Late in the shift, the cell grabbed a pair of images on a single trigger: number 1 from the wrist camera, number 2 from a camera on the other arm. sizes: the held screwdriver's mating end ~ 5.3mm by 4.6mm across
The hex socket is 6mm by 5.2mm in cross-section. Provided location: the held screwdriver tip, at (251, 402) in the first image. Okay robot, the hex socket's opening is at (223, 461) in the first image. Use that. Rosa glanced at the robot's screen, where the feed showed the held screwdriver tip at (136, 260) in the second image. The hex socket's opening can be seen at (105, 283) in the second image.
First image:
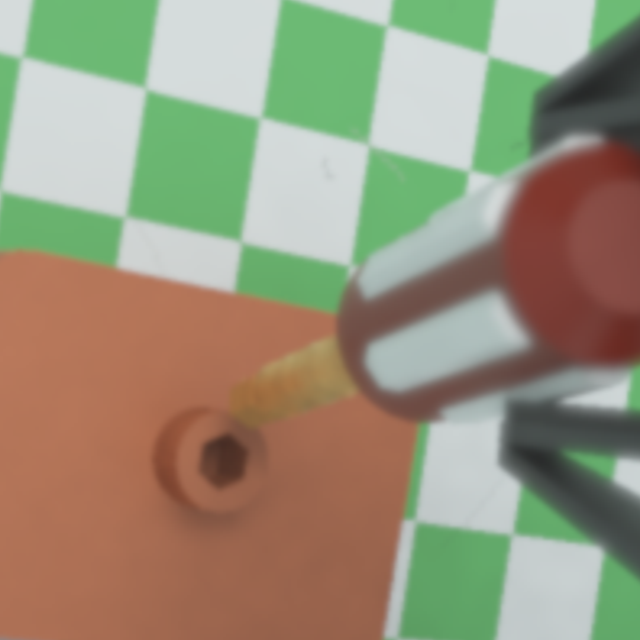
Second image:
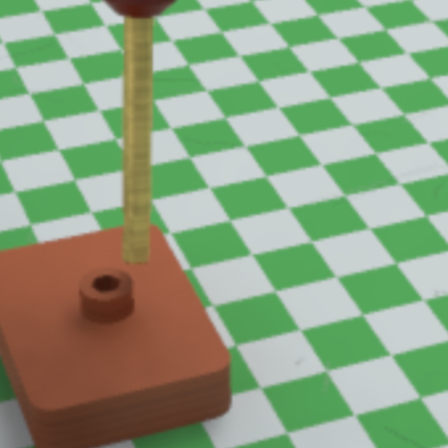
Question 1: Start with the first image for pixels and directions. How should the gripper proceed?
Tilt the held screwdriver's rear end 7 degrees down in the image and 13 degrees farther from the camera, pivoting on its tip. Roll it 4 degrees clockwise, as seen from its rear end. Shift the held screwdriver 6 mm down in the image. Then push it straight in.

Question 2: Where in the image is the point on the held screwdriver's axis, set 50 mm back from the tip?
(420, 333)

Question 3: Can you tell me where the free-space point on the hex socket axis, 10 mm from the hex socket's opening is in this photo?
(269, 469)

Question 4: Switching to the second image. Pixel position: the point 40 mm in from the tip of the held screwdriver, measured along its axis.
(138, 55)

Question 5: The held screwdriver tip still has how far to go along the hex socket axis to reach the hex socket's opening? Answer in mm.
4 mm

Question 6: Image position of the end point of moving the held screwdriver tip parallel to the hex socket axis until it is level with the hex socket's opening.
(137, 277)

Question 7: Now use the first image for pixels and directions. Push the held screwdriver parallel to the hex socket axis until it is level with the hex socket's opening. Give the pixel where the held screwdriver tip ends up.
(234, 400)

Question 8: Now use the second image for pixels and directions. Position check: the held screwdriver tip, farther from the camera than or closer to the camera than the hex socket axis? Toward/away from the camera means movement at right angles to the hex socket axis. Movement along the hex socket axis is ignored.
Farther

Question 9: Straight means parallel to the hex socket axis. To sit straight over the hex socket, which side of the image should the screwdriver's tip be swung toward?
Right

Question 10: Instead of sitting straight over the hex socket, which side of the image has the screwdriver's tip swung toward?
Left
